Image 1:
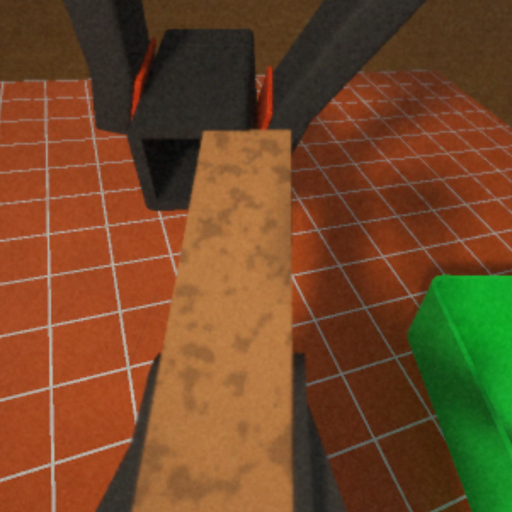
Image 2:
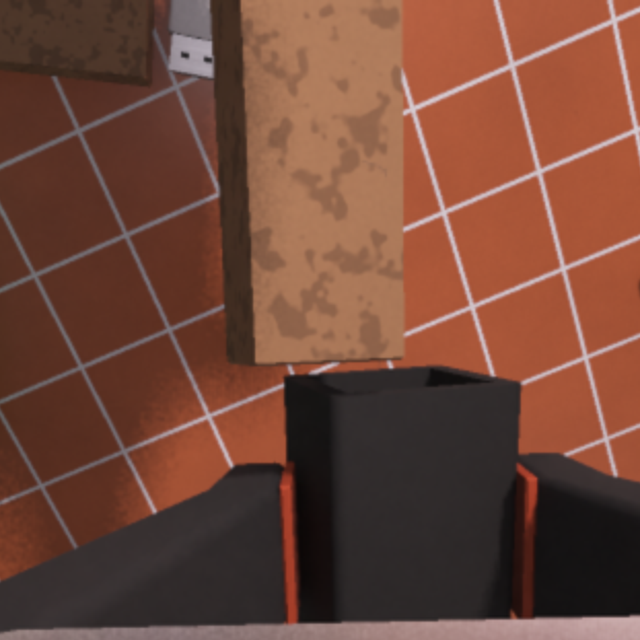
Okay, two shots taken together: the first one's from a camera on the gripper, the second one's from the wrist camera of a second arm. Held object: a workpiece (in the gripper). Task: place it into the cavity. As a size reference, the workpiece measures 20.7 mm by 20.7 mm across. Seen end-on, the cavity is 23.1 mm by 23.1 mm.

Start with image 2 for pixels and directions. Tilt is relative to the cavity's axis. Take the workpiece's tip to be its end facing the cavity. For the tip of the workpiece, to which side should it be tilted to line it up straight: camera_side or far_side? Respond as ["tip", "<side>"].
["tip", "far_side"]
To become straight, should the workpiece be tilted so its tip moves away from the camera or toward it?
It should be tilted so its tip moves away from the camera.
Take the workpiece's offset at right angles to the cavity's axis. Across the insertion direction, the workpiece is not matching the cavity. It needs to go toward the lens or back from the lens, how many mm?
Back from the lens, 12.6 mm.
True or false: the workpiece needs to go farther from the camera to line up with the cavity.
True
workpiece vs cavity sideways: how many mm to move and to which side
12.7 mm, right
